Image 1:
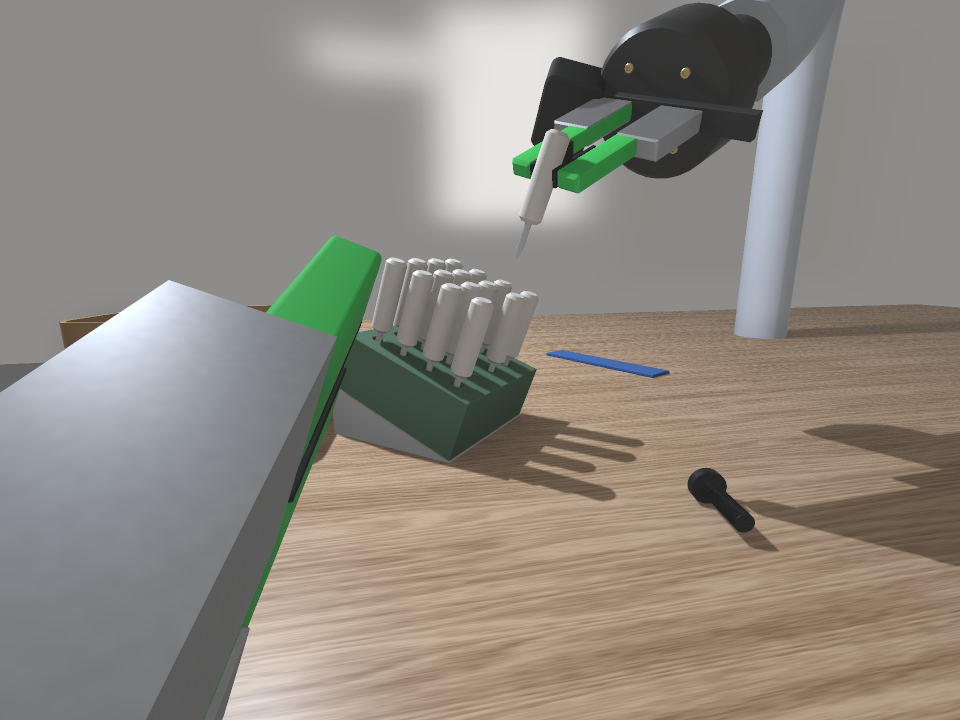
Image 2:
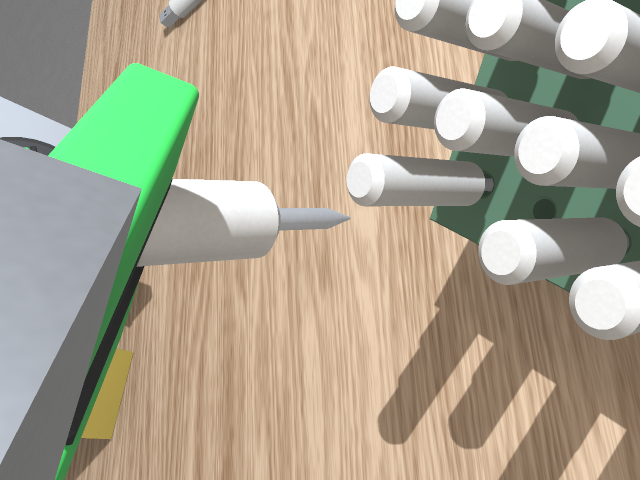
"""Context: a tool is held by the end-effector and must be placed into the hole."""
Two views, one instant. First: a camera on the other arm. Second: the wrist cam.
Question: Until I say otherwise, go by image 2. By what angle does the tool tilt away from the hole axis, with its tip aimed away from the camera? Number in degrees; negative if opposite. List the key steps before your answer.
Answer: Tip at [349, 218]
30 mm back along its center line: [207, 220]
If it were straight, that would be at [207, 220]
The difference has a component of 0.3 px away from the camera
At about 3.49 px/mm, that's 0.3 / 3.49 = 0.1 mm
Its rear end leans asin(0.1 / 30) = 0° that way
Final answer: 0
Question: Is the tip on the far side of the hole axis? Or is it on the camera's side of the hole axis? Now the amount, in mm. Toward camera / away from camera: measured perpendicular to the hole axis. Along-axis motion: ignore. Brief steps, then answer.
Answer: Image 2: tip at [349, 218], hole at [542, 211]
Image 1: tip at [516, 258], hole at [475, 376]
Let g be the gap along the axis, d the offset away from image 2's camera, and s the offset downward in image 2
s ≈ 0.9 mm
In image 2 it looks 33.3 mm out along the axis: 0.47 g + 0.88 d = 33.3
In image 1 it looks 66.8 mm out along the axis: 0.92 g - 0.4 d - 0.01 s = 66.8
Solving: g = 72.3 mm, d = -0.8 mm
Final answer: camera's side, 0.8 mm
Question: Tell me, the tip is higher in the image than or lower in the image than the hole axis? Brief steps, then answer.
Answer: Tip at [349, 218], hole at [542, 211]
Gap along the axis ≈ 72.4 mm
Pushed straight in, it lands at [546, 214]
Its miss has a component of 3.3 px down in the image
Scale that way ≈ 3.8 px/mm
Offset = 3.3 / 3.8 = 0.9 mm
Final answer: lower
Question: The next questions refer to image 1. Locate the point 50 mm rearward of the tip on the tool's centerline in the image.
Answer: [549, 160]
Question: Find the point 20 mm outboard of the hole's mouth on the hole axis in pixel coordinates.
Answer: [485, 345]
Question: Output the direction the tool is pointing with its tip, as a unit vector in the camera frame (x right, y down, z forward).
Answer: [-0.29, 0.88, 0.37]
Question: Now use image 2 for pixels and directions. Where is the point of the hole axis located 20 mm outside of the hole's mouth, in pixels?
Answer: [500, 211]
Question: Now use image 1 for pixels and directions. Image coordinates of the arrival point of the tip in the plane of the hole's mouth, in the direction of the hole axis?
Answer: [476, 375]
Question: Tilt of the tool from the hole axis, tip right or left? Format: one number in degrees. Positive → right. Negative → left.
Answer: 0
